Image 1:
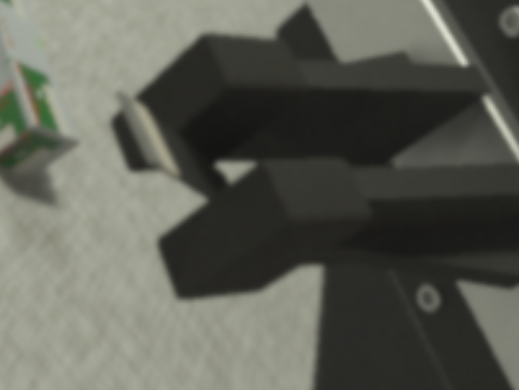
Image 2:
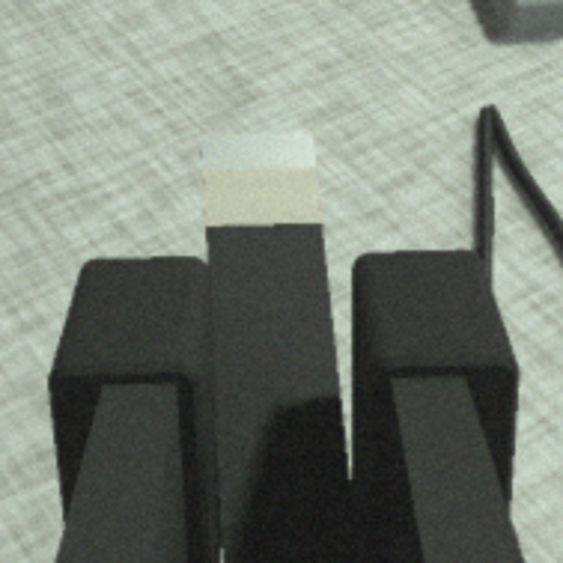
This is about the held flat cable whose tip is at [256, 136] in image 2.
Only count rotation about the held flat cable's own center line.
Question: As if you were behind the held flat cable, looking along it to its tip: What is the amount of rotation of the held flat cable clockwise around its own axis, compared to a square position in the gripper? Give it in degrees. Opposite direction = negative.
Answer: +4
